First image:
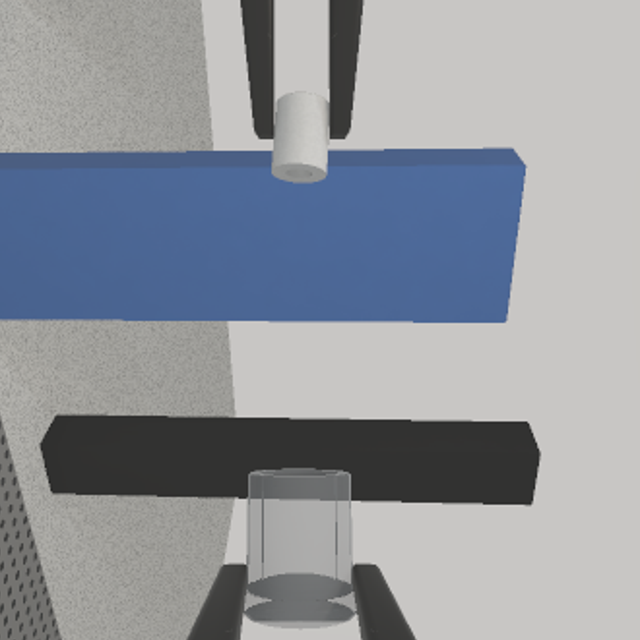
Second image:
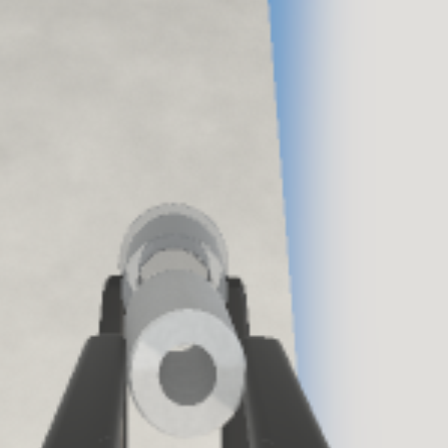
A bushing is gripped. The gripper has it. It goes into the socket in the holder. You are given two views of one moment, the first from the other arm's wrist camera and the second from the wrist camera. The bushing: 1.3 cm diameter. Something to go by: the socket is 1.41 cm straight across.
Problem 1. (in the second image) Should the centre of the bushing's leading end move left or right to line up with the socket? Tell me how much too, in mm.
0.2 mm left
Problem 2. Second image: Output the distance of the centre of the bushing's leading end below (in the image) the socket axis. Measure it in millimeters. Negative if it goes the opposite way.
-12.2
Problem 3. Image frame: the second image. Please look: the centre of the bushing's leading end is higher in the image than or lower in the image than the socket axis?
higher
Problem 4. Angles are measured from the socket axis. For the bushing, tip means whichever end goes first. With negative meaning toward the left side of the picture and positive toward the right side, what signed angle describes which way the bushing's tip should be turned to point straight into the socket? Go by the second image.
+4°
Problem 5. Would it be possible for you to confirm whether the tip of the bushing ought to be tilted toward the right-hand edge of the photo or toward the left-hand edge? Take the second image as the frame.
It ought to be tilted toward the right-hand edge.
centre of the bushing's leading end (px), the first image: (298, 173)
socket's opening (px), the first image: (299, 472)
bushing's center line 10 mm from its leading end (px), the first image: (301, 134)
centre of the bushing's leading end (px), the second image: (176, 324)
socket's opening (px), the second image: (174, 290)
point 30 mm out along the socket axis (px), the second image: (174, 340)
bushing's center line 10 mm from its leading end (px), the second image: (182, 350)
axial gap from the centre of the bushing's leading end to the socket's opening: 65.5 mm
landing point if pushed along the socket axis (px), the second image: (175, 220)
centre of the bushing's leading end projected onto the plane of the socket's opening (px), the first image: (299, 468)
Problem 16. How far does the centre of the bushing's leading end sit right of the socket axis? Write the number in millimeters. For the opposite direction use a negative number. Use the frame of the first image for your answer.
0.1
